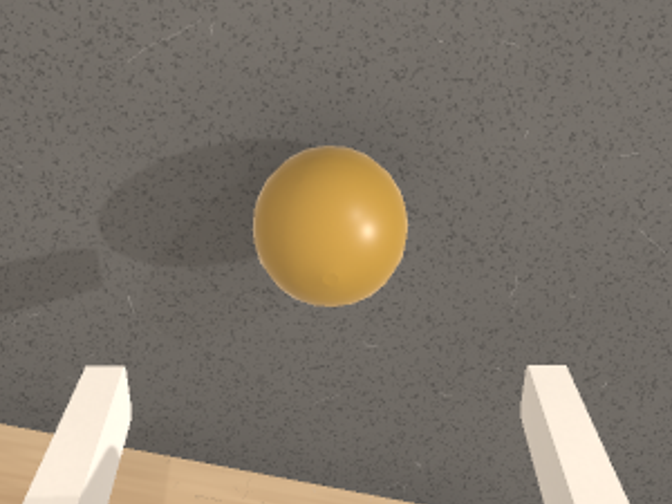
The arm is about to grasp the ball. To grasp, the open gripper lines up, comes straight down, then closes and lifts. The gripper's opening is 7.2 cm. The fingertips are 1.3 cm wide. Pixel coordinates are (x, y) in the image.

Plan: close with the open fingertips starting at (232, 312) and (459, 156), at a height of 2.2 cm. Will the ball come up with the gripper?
Yes
